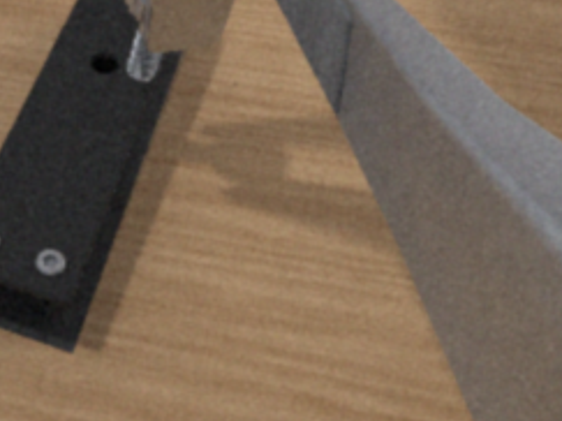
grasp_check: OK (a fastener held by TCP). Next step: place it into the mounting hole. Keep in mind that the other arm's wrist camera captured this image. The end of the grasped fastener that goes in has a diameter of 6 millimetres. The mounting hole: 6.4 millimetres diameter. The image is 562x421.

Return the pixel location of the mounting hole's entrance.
(104, 63)

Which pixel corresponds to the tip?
(140, 70)

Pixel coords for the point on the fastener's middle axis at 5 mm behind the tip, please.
(146, 54)

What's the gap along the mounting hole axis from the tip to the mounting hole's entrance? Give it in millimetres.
5.9 mm

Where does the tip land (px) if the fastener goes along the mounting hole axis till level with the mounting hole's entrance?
(138, 90)

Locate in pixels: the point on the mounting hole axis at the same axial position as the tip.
(106, 43)

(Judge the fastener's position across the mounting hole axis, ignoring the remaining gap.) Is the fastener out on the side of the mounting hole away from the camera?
No

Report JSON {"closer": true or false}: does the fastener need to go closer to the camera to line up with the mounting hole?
{"closer": false}

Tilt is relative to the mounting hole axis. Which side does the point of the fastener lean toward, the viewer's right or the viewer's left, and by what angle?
The viewer's left, 8°

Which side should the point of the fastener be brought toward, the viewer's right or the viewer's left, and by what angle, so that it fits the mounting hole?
The viewer's right, 8°

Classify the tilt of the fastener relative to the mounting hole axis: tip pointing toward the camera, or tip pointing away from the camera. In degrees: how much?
away, 1 degree

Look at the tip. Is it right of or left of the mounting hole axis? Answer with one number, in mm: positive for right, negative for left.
7.4

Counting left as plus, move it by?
7.4 mm
